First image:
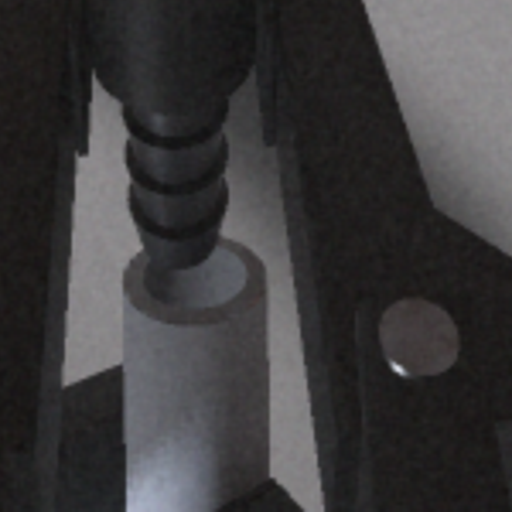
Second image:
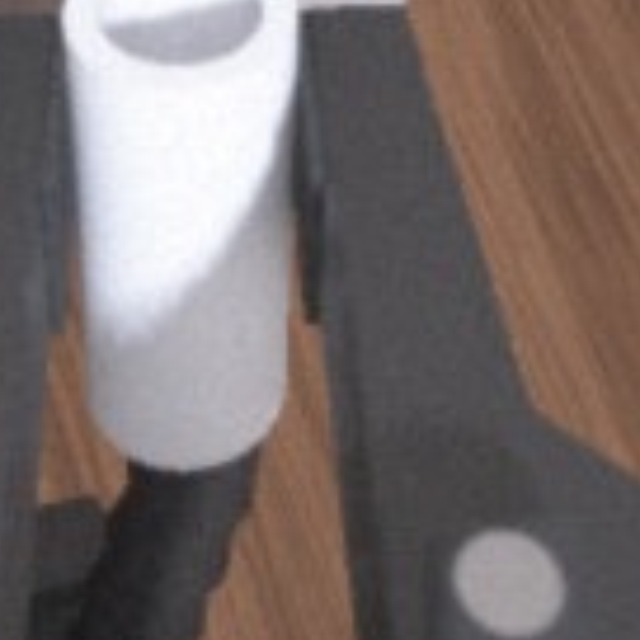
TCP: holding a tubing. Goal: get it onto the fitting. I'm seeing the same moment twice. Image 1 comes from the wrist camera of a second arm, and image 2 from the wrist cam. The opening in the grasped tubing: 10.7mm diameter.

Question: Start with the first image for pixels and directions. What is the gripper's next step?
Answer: Tilt the tubing's tail end 22 degrees away from the viewer, pivoting on its leading end. Shift the tubing 1 mm to the left and 3 mm away from the viewer. Then guide it straight on.
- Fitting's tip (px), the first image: [179, 234]
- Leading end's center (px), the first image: [194, 274]
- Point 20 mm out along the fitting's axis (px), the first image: [183, 353]
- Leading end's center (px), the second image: [186, 382]
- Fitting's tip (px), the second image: [213, 417]
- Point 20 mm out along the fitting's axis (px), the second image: [296, 196]
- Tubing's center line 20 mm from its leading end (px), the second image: [183, 186]
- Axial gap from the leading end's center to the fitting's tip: 3 mm
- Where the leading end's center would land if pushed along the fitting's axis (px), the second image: [175, 411]
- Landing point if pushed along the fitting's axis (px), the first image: [194, 256]
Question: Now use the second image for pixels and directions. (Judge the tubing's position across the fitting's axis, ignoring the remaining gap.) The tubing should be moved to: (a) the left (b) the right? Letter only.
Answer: b
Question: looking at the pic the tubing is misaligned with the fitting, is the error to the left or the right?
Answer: to the left
